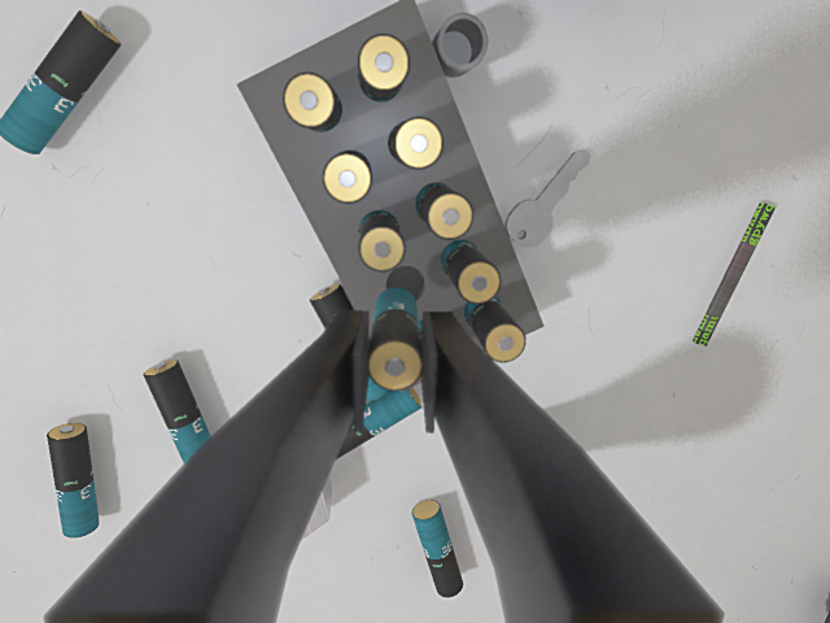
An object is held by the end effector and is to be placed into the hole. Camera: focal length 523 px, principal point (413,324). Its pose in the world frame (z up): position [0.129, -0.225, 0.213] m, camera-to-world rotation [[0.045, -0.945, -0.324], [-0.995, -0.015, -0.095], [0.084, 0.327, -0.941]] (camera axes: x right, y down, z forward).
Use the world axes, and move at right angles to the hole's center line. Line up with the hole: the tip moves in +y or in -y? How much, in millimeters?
-y, 5 mm

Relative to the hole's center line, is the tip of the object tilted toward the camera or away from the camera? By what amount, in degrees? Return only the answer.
away, 1°

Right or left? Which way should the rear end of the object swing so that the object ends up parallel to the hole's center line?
right

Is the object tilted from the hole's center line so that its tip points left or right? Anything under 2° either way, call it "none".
right

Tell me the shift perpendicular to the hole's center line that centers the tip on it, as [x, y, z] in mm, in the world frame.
[1.8, -4.9, 0.0]

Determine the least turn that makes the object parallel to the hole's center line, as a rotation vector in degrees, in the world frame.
[3, 0, 0]

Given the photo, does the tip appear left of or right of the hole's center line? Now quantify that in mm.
left, 5 mm

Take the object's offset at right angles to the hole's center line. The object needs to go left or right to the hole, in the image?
Right
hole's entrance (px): (405,285)
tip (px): (395,307)
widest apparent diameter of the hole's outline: 40 px
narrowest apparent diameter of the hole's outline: 38 px
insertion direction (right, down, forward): [-0.08, -0.33, 0.94]
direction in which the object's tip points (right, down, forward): [-0.03, -0.33, 0.94]
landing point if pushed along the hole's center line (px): (392,289)
